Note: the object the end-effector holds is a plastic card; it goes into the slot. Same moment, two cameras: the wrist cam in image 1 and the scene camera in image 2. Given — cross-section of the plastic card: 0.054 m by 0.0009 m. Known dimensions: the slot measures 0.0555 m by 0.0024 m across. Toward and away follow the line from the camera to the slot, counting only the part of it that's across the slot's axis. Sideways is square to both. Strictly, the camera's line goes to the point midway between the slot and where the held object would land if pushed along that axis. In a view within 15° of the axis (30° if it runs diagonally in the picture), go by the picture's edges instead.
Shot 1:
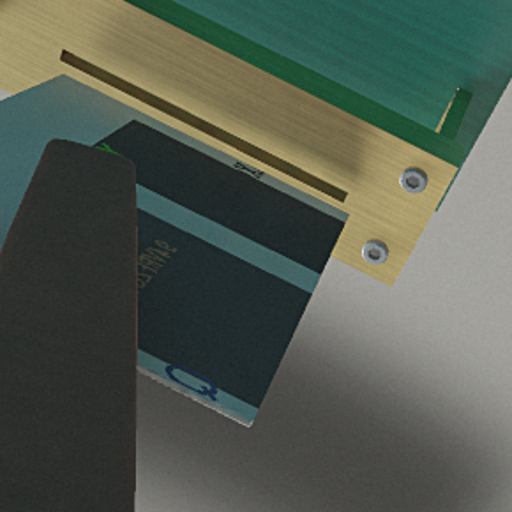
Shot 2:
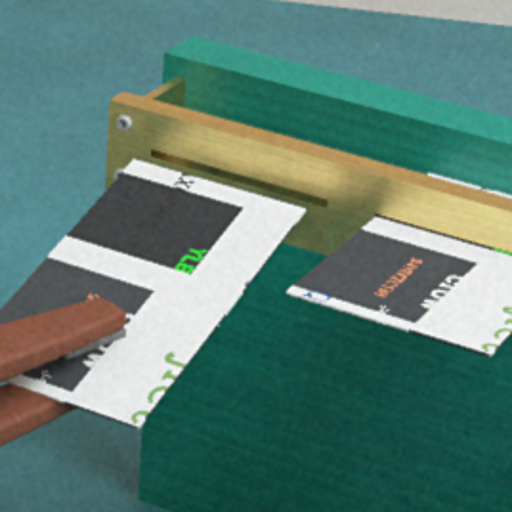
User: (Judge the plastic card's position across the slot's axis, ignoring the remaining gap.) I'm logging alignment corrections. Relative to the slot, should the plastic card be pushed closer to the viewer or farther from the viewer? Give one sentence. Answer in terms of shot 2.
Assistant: It should be pushed closer to the viewer.
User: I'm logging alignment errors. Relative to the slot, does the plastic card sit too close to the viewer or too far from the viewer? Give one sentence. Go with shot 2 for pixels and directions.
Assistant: It sits too far from the viewer.
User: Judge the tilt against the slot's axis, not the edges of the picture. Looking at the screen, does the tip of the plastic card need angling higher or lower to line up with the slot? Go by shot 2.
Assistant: Lower
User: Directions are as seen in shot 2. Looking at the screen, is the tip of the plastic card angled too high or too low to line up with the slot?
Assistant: Too high
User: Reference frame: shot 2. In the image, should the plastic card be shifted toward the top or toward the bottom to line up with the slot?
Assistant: Toward the bottom
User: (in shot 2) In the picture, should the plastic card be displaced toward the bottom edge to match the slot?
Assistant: Yes
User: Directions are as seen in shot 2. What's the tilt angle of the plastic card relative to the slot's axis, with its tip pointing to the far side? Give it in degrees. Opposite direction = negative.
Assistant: -13
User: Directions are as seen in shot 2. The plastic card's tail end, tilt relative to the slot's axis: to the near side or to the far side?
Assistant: Far side
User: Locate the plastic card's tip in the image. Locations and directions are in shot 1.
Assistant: (204, 145)
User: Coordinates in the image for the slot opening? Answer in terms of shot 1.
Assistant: (202, 125)
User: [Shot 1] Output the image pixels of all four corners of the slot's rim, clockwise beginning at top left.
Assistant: (62, 48), (348, 192), (343, 203), (59, 60)
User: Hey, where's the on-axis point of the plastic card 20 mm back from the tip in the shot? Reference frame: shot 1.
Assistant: (175, 171)
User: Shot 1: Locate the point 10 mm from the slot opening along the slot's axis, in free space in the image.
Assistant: (181, 151)
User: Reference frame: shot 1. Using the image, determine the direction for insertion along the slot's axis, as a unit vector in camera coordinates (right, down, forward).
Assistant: [0.30, -0.49, 0.82]
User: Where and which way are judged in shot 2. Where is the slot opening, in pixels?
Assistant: (237, 177)
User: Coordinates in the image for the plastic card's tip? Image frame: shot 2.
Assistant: (218, 184)
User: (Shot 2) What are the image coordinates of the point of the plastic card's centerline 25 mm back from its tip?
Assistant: (171, 241)
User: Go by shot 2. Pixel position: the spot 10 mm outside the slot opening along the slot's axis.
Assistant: (219, 190)
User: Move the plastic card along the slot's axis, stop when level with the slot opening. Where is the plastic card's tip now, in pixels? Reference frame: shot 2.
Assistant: (228, 177)
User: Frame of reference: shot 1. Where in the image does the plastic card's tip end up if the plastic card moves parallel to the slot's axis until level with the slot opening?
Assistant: (216, 130)
